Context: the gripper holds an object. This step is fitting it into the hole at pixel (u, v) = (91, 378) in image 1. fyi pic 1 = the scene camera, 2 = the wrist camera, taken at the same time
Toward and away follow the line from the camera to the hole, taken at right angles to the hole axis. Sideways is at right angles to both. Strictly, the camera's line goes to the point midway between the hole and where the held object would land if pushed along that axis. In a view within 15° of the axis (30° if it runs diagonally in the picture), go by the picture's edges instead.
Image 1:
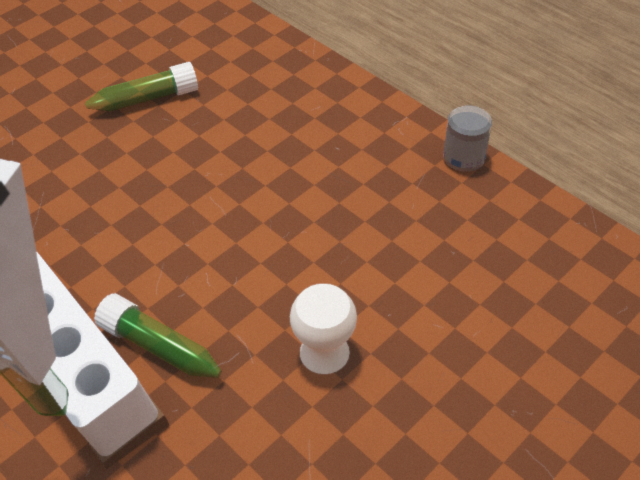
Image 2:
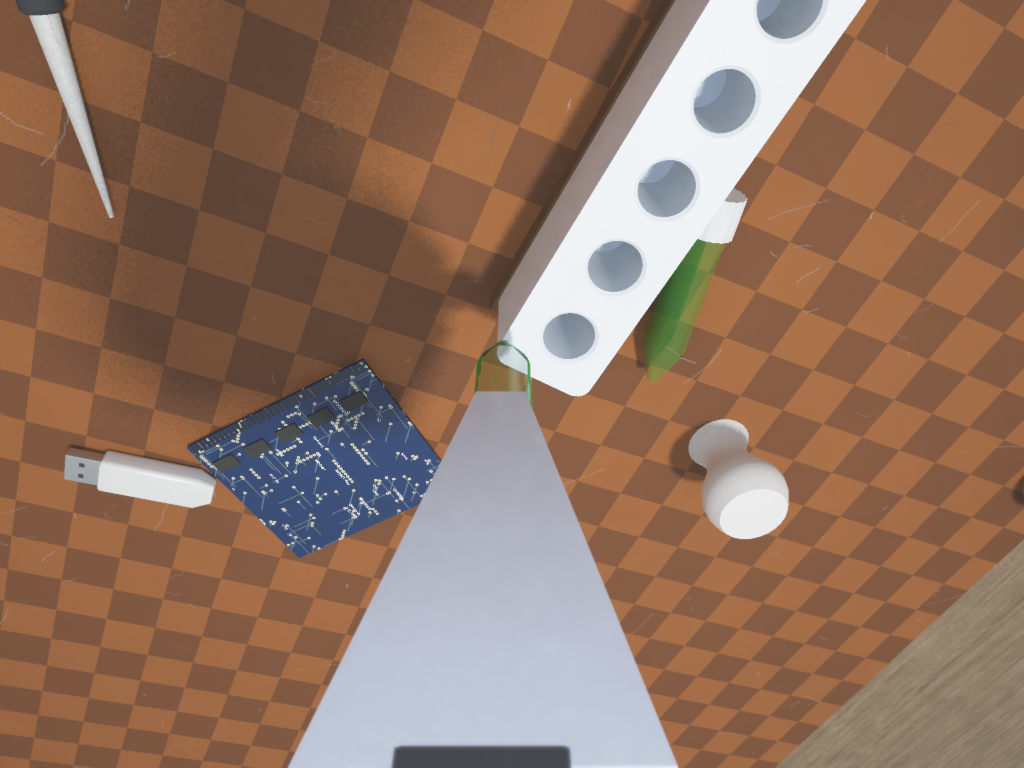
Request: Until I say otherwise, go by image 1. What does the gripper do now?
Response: Shift the object 17 mm to the right and 8 mm away from the viewer. Then slide it straight in.
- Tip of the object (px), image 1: (62, 411)
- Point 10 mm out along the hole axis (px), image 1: (83, 367)
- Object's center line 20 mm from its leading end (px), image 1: (44, 390)
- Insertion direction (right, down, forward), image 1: [0.10, 0.58, 0.81]
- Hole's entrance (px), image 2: (569, 338)
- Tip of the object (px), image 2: (504, 345)
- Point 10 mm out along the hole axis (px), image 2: (571, 355)
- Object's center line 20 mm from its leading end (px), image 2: (503, 382)
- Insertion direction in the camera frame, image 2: [0.00, -0.53, 0.85]
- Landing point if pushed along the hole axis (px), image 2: (504, 336)
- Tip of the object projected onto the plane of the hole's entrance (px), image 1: (67, 417)
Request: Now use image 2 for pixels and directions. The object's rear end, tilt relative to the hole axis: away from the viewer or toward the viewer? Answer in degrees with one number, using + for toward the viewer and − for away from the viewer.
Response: 0.0
